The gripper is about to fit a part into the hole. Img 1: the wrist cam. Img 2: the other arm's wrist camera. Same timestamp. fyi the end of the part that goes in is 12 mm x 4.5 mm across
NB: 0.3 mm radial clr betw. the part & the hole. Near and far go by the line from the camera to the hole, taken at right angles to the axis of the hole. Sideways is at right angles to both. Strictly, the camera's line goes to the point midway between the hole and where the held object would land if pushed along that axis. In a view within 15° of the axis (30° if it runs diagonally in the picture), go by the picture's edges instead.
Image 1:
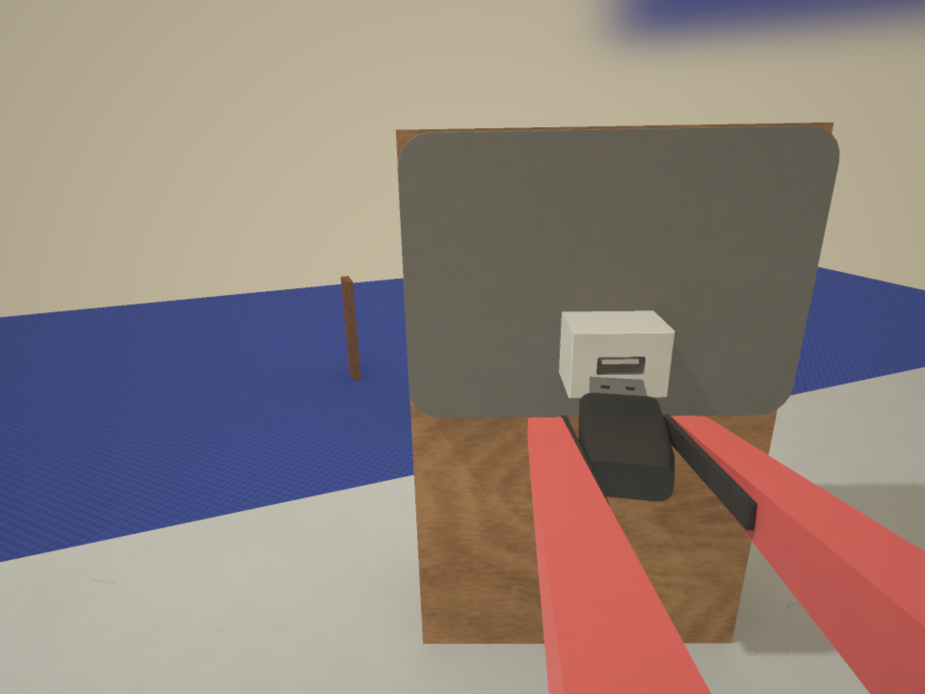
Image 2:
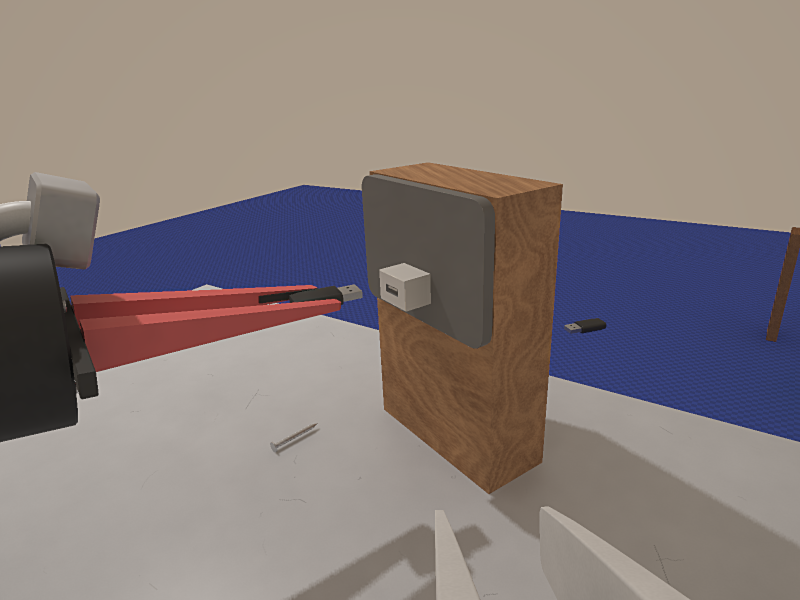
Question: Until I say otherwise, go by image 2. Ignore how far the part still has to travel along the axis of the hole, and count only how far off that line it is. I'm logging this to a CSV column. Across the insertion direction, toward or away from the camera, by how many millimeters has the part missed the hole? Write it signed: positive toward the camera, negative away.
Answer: -4.4

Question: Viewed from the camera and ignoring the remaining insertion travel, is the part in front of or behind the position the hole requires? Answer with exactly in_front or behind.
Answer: behind

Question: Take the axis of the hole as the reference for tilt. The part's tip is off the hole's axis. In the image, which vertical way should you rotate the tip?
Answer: Up

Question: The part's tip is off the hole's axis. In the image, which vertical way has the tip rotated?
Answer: Down

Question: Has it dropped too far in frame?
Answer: No

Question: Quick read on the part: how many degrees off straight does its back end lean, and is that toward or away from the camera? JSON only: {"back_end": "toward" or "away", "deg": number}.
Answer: {"back_end": "away", "deg": 9}

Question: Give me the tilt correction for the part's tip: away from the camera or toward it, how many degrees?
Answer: Away from the camera, 9°
